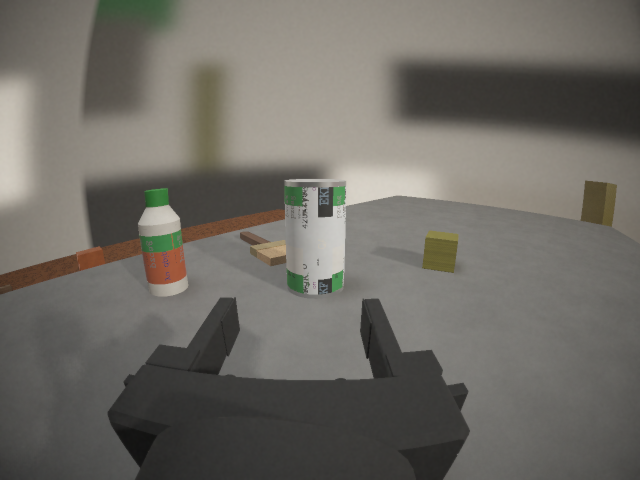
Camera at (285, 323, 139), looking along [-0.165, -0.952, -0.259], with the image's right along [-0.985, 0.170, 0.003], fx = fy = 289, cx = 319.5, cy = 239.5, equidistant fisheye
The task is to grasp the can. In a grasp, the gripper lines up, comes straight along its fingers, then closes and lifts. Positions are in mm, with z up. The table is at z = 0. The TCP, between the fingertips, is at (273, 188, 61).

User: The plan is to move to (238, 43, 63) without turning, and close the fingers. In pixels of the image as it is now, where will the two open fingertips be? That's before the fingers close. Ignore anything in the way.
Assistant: (285, 239) and (351, 239)

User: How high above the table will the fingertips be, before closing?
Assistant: 63 mm

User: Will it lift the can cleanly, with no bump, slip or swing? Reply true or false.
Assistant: false
